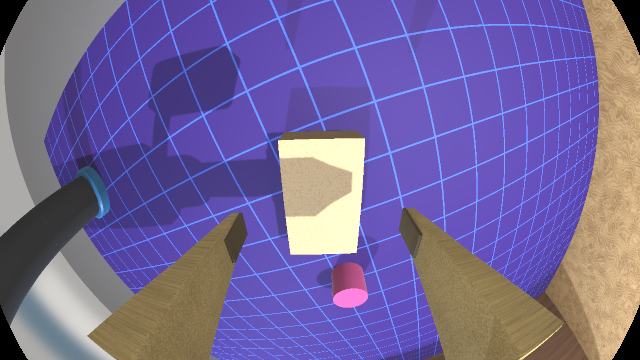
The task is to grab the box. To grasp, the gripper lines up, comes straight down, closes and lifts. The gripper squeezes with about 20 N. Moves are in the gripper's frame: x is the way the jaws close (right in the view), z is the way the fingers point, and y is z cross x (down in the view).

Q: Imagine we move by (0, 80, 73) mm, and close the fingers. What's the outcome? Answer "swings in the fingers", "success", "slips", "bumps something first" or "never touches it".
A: success

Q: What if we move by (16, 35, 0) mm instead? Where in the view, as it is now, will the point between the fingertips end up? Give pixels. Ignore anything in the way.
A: (348, 263)

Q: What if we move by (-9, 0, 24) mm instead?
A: (308, 202)

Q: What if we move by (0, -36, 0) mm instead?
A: (321, 162)
